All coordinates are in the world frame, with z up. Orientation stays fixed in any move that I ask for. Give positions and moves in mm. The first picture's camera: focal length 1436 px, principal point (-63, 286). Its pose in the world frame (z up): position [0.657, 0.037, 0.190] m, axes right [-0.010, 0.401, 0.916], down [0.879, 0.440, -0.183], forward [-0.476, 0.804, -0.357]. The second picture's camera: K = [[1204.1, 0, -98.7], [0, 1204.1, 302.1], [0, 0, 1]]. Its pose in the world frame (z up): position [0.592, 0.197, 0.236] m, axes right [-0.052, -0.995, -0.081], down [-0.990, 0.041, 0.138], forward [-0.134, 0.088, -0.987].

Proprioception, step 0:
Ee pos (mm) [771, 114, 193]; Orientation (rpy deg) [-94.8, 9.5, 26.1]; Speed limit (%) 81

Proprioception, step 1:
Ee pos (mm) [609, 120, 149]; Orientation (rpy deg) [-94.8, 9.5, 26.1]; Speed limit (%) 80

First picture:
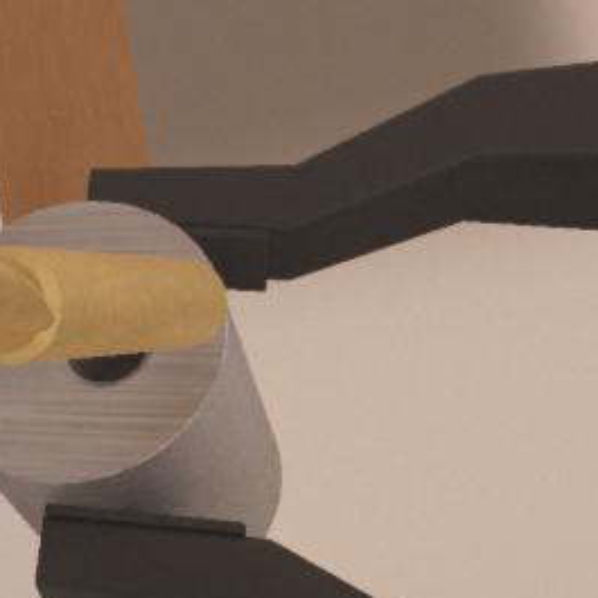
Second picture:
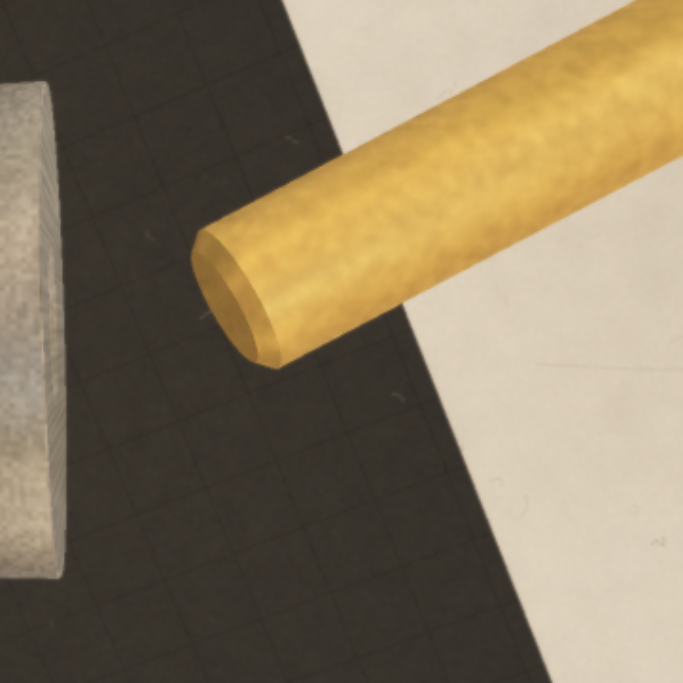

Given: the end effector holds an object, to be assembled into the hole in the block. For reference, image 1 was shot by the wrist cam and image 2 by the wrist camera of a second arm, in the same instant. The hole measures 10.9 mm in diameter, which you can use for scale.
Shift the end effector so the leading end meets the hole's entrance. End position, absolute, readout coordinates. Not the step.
[606, 131, 136]

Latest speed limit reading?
80%
